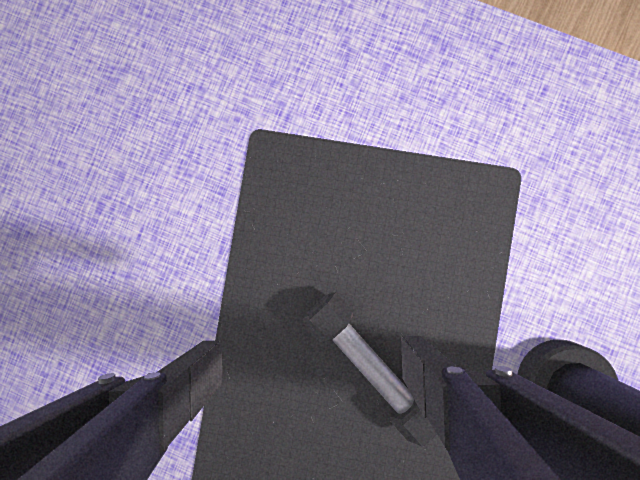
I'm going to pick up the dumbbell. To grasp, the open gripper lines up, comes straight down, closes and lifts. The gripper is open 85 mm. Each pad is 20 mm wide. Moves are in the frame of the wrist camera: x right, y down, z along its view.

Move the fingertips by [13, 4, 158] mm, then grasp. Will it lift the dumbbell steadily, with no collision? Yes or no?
No
